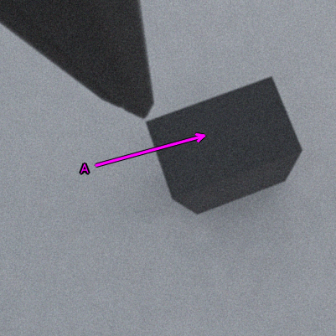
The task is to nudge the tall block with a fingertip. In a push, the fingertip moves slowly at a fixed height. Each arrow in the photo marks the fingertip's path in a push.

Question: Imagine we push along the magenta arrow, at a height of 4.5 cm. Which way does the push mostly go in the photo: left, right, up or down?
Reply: right

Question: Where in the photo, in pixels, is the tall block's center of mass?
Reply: (228, 156)

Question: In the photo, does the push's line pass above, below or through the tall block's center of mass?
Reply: Above it

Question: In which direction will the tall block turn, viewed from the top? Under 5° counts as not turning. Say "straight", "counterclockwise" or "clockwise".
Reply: clockwise
